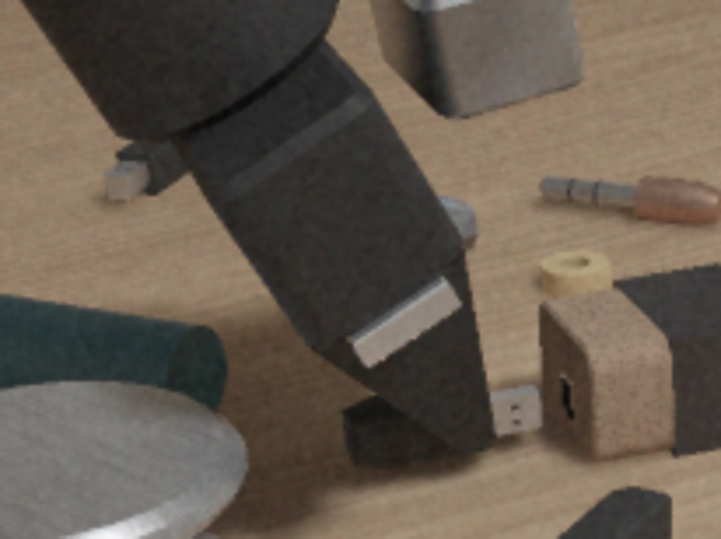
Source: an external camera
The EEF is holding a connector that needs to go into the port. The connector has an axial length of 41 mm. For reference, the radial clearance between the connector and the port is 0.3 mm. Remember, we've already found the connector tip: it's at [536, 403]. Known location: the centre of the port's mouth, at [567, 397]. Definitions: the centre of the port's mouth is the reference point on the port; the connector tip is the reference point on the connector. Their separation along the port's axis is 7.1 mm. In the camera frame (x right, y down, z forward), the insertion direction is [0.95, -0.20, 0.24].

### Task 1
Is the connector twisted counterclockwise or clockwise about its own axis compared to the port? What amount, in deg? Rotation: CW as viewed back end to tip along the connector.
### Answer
Hard to tell from this view: somewhere between 12° clockwise and 32° counterclockwise. A closer look or another angle would help.

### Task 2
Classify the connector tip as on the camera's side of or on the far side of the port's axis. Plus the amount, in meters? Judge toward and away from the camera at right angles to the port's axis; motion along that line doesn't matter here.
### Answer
Unclear from this view: probably between 0.0110 m to the camera's side and 0.0020 m to the far side. I'd look again from closer, or from another side.

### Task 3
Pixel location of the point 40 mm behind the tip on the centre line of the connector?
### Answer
[355, 436]

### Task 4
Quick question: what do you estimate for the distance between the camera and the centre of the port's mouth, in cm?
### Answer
48.6 cm

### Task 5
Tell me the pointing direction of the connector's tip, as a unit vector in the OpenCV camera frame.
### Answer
[0.95, -0.20, 0.24]

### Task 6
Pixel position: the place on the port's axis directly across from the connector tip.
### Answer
[536, 403]

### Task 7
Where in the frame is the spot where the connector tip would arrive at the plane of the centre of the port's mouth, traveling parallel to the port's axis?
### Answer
[567, 397]
